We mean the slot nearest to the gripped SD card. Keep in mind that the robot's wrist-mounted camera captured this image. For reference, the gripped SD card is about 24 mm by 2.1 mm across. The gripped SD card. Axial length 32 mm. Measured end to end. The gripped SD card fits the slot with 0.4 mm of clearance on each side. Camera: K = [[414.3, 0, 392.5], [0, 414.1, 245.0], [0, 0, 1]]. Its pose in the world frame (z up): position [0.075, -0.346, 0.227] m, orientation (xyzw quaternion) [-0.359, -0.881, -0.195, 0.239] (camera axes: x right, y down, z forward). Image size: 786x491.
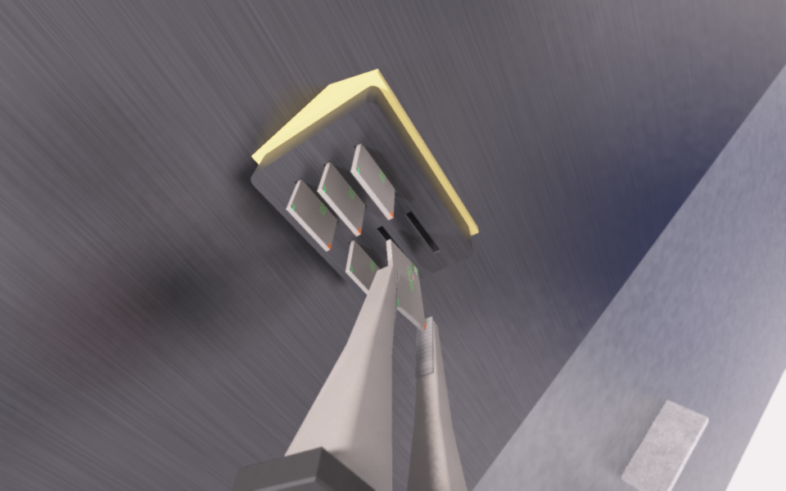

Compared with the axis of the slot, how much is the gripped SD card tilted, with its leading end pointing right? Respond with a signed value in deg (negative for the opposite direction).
-6.3
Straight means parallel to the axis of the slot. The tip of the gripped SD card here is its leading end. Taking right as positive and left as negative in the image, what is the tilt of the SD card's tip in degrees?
-6.3°
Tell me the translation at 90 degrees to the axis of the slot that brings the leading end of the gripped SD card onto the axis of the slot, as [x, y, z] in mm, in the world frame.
[2.9, -0.6, -2.8]
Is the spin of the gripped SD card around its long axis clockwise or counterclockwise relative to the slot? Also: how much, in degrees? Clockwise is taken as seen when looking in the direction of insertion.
Clockwise, 1.7 degrees
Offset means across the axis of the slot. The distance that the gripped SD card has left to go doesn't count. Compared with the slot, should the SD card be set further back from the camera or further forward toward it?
Further back
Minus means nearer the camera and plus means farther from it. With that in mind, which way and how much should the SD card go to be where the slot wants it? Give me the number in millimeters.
+2 mm
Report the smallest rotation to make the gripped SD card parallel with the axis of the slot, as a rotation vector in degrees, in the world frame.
[8, 0, -8]
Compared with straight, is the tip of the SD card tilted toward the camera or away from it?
The tip is tilted 8.9° toward the camera.
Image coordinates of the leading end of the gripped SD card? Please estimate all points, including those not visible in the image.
(402, 255)
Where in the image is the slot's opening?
(394, 246)
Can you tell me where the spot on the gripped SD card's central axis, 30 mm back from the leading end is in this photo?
(409, 313)
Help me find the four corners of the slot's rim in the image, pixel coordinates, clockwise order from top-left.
(376, 229), (382, 226), (411, 263), (406, 265)
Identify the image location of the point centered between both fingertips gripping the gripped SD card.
(408, 298)
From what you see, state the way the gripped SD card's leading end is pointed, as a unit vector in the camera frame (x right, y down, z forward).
[-0.07, -0.74, 0.67]
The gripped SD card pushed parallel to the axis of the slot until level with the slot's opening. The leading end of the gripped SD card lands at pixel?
(402, 244)
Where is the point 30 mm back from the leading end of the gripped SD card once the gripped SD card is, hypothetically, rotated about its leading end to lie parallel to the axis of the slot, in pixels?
(401, 306)
